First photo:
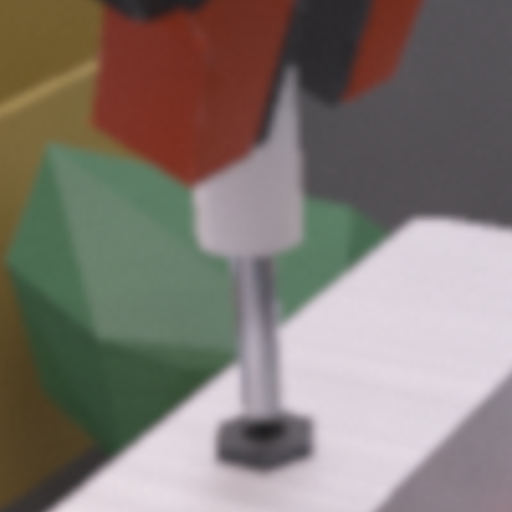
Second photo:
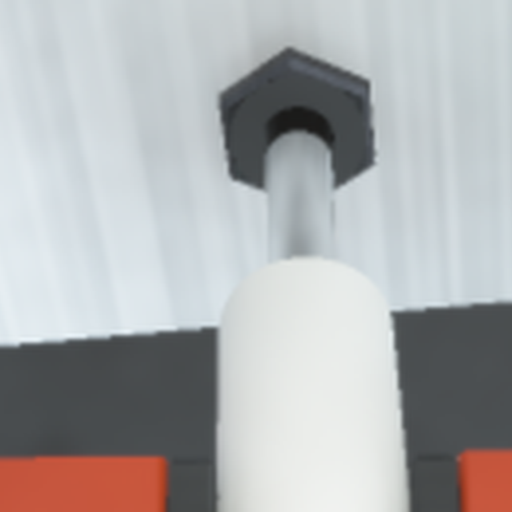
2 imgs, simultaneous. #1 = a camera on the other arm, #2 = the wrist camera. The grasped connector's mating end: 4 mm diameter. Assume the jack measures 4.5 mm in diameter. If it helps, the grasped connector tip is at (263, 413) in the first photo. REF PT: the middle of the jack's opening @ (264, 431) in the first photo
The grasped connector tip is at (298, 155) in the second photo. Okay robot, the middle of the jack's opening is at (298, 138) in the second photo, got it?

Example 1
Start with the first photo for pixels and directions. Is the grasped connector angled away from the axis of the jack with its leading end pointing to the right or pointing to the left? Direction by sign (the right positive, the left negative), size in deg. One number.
0
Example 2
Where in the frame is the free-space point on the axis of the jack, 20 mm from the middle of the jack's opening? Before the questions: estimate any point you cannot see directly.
(249, 236)
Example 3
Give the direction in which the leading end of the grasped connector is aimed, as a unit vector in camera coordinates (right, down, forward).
[0.04, 0.91, 0.42]
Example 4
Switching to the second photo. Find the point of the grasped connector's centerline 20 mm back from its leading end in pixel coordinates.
(306, 352)
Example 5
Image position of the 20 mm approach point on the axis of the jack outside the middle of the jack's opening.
(299, 332)
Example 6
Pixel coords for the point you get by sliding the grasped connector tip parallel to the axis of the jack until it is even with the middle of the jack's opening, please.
(298, 139)
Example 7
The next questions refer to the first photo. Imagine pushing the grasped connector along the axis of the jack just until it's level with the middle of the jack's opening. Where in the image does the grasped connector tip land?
(265, 431)
